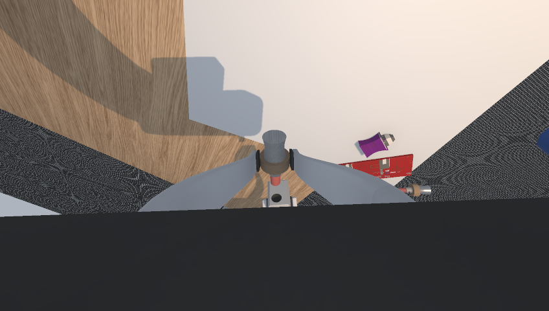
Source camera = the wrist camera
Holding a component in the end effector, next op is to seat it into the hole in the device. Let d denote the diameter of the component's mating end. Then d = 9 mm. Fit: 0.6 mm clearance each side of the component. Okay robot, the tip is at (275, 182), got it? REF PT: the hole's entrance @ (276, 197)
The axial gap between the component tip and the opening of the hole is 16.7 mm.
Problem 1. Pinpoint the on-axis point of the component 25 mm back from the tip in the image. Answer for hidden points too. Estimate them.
(274, 163)

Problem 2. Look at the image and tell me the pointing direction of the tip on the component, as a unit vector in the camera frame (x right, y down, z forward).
[0.02, 0.75, 0.66]

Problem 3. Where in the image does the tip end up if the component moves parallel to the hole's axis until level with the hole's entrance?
(277, 193)

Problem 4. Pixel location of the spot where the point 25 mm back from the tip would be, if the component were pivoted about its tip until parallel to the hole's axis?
(272, 163)

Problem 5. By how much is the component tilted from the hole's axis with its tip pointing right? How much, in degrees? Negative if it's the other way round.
-4.8

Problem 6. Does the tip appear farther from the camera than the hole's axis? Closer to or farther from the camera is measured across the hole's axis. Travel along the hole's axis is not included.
Yes

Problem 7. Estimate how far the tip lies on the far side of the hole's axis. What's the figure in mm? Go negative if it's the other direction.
5.5
